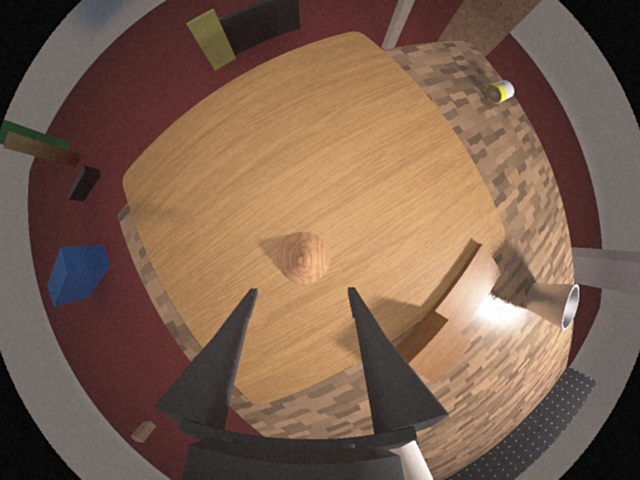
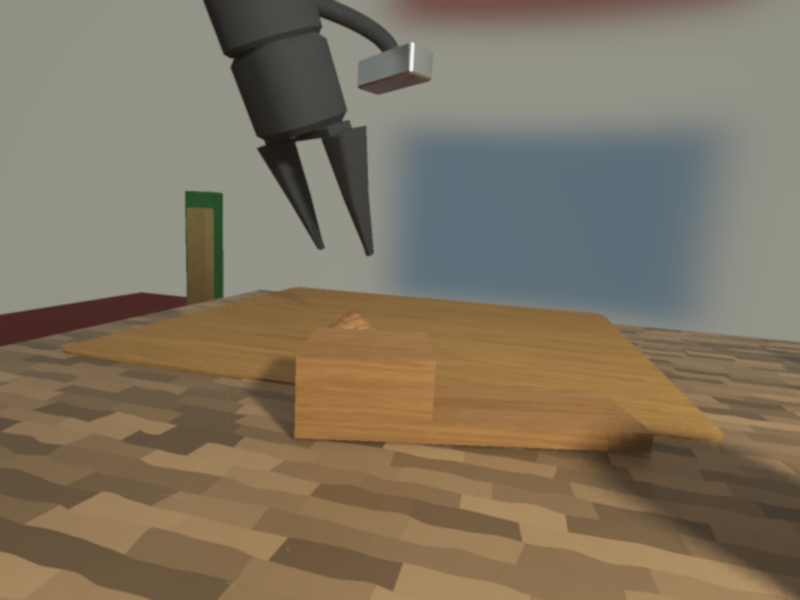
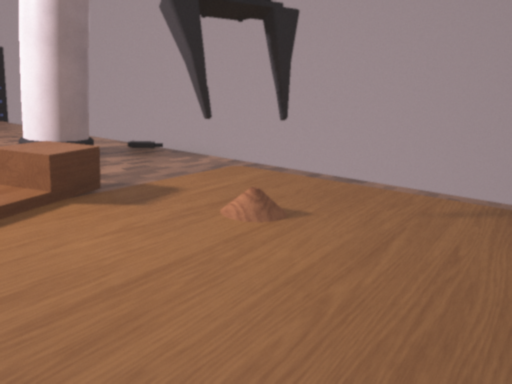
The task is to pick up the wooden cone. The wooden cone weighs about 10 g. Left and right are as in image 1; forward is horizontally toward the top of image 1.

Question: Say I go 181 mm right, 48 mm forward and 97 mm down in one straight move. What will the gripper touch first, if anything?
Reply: The table
